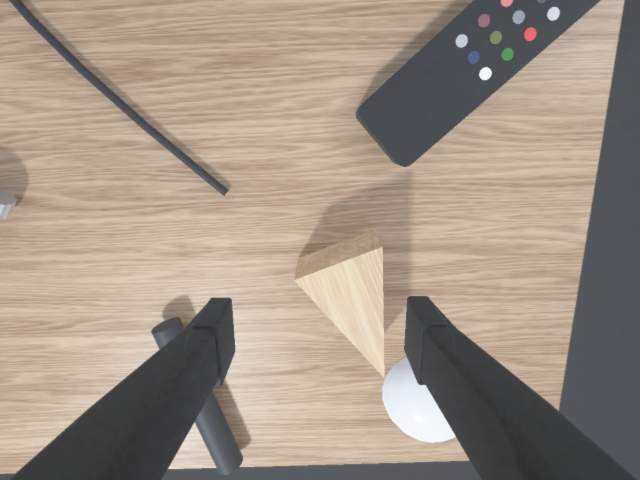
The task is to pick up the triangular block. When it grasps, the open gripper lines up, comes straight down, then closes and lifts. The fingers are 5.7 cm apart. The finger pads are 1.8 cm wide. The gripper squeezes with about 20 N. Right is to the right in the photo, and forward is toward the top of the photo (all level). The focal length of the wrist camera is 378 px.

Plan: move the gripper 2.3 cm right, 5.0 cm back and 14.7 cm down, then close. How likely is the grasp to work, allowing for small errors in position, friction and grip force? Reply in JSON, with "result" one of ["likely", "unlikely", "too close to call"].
{"result": "too close to call"}

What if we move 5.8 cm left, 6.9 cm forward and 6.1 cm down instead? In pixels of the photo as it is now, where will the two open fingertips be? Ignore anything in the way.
(123, 117) and (253, 116)

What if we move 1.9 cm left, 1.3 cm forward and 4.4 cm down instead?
(211, 249) and (342, 248)

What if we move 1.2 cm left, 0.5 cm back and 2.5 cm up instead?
(170, 386) and (379, 384)

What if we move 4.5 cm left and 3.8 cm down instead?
(147, 282) and (280, 281)
